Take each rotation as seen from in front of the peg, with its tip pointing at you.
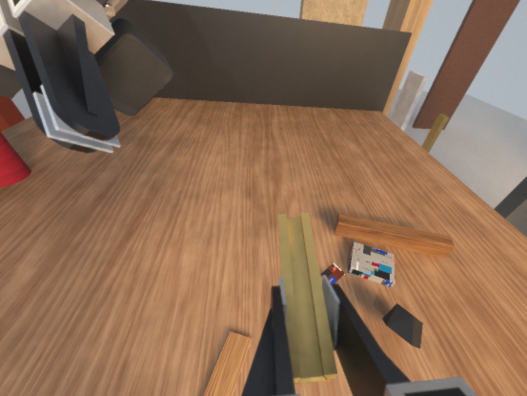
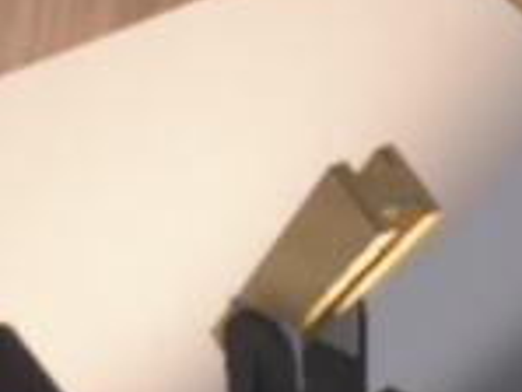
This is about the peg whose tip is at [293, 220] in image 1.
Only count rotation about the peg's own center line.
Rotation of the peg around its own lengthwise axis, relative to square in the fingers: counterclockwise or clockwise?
Clockwise

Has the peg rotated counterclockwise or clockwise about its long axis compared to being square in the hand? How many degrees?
Clockwise, 6.9°
